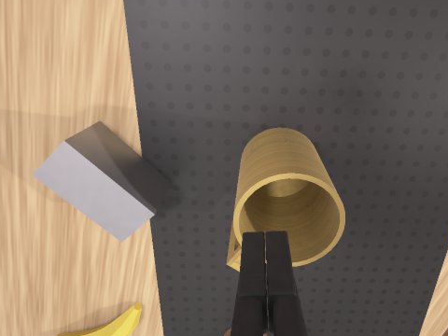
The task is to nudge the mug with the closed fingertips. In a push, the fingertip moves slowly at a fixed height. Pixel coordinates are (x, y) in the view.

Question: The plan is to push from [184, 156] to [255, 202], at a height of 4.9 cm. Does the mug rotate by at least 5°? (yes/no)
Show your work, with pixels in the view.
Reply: In the view, it goes mostly right.
The center of mass is at [277, 190]. Projected to the push's height, it's at [278, 198].
The push's line passes below the center of mass.
Pushing right, below the center of mass, turns it counterclockwise.
Answer: yes
